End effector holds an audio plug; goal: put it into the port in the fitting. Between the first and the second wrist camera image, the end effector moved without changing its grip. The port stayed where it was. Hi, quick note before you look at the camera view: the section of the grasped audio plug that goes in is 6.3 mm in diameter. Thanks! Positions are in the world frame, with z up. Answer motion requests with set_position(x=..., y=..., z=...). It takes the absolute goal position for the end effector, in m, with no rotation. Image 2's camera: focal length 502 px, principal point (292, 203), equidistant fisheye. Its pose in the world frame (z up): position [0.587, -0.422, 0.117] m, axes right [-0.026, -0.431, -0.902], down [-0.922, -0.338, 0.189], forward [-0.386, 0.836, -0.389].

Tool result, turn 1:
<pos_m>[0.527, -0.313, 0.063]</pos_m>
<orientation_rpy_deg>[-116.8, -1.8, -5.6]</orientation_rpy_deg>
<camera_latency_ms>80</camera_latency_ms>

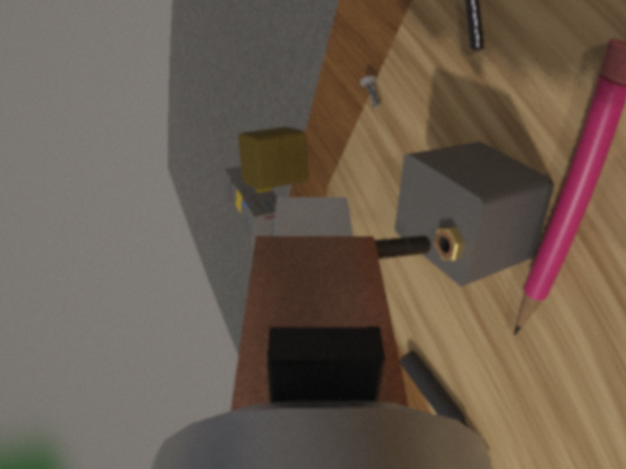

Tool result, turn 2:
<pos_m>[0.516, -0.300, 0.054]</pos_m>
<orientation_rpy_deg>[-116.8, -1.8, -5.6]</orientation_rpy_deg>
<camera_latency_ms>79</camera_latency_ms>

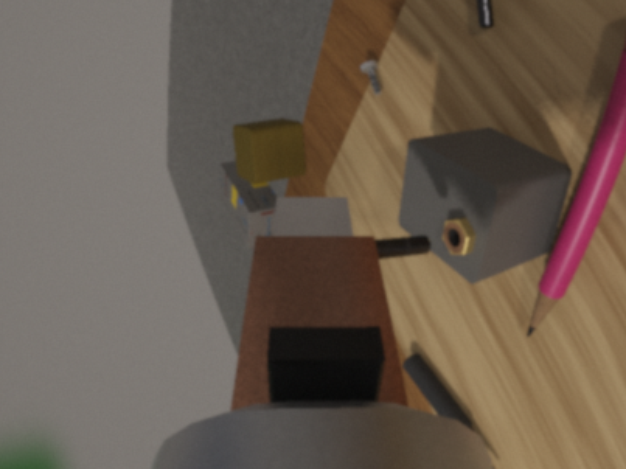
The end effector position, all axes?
[0.516, -0.300, 0.054]

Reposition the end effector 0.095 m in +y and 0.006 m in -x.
set_position(x=0.510, y=-0.205, z=0.054)

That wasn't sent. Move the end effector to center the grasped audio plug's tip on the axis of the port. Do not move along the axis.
set_position(x=0.515, y=-0.300, z=0.054)
